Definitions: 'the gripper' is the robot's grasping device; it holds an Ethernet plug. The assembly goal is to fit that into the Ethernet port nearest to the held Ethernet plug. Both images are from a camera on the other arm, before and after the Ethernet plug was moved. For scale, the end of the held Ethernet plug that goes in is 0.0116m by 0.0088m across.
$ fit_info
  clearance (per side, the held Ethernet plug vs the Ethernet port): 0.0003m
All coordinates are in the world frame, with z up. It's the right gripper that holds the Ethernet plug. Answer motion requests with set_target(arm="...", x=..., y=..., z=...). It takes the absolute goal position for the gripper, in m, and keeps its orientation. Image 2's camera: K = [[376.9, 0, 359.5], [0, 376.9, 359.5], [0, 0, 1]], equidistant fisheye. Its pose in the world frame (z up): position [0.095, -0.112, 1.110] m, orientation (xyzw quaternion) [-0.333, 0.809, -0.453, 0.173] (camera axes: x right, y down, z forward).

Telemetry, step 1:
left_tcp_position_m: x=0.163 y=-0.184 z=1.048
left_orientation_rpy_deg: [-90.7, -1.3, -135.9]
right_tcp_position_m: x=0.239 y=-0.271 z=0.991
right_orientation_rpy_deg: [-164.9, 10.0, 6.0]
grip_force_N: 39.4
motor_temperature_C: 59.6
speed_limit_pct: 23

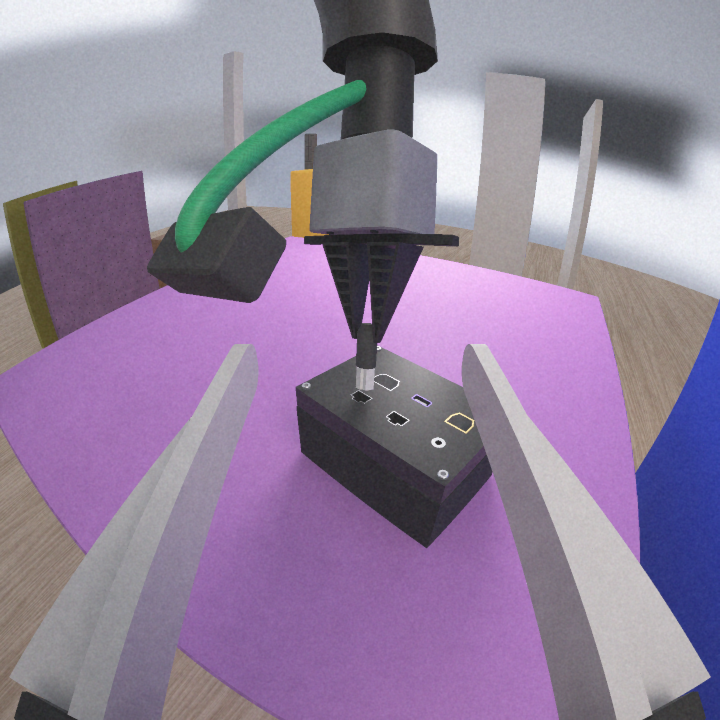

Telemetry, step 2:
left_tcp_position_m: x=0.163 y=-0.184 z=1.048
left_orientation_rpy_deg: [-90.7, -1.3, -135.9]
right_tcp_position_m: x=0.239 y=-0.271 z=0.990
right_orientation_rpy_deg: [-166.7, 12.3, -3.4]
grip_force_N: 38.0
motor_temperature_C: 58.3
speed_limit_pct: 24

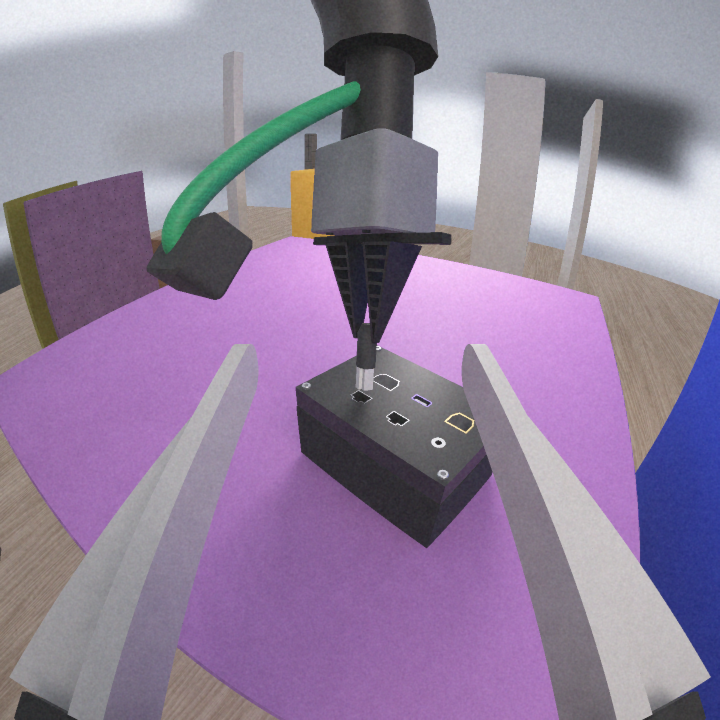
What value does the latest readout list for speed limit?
24%

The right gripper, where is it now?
x=0.239 y=-0.271 z=0.990

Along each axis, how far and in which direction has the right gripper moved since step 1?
x=0.000 y=0.000 z=-0.001
